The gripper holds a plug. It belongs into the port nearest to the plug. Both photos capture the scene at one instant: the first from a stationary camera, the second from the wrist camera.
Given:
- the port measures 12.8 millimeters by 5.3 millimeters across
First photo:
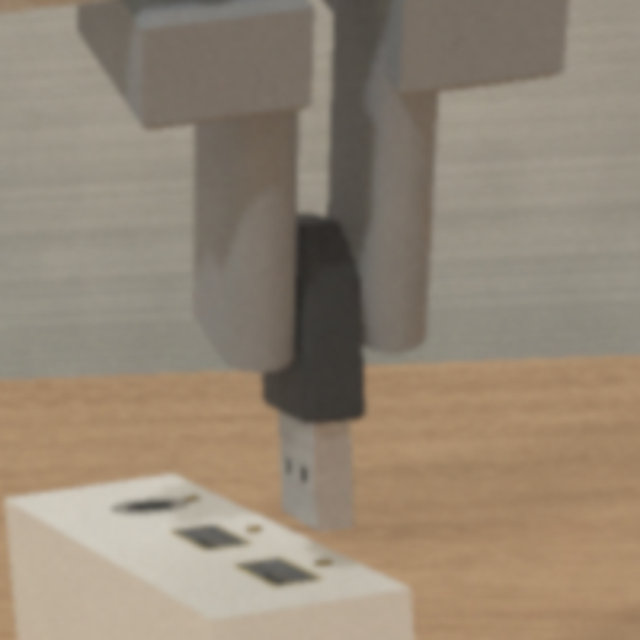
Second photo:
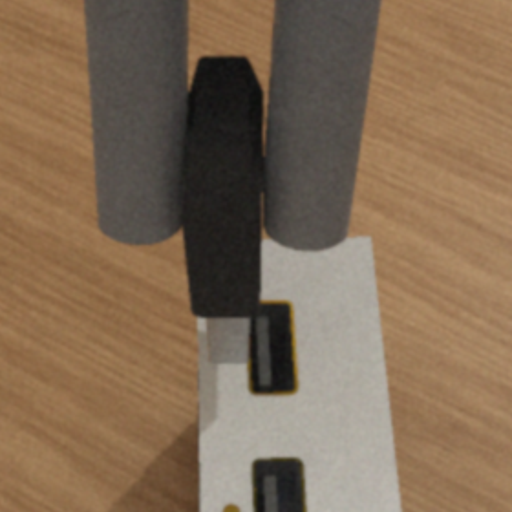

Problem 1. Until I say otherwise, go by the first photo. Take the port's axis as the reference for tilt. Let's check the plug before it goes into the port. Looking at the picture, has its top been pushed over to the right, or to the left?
Right
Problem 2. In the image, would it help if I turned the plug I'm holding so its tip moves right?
Yes
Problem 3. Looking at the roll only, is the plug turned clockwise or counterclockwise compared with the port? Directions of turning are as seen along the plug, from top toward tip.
Clockwise
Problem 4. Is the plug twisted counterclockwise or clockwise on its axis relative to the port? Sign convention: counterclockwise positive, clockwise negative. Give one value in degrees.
-3
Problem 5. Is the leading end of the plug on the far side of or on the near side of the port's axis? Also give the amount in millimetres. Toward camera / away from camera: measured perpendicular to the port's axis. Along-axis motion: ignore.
Far side, 1.3 mm
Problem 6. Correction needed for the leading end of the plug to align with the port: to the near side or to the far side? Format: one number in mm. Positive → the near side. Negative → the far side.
1.3
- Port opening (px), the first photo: (277, 572)
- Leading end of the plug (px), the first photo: (318, 519)
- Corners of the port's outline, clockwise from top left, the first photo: (234, 564), (278, 558), (321, 579), (275, 586)
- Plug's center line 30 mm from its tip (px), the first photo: (306, 247)
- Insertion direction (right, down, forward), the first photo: [0.09, 0.98, 0.16]
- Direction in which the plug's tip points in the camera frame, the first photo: [0.05, 0.99, 0.16]
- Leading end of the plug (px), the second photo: (230, 320)
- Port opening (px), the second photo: (271, 346)
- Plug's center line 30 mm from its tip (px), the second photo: (222, 128)
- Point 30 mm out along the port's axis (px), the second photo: (287, 173)
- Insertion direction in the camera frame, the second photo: [0.02, 0.42, 0.91]
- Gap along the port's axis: 5.2 mm
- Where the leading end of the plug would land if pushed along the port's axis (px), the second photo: (229, 344)
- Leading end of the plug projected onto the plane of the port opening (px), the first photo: (321, 566)
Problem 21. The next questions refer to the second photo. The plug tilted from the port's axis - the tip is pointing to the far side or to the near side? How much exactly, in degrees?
0°
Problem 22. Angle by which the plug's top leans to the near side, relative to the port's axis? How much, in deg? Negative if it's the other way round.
0
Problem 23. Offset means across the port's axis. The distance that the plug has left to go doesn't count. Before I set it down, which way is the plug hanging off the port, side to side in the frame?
Left
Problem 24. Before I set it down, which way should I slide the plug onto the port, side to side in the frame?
Right
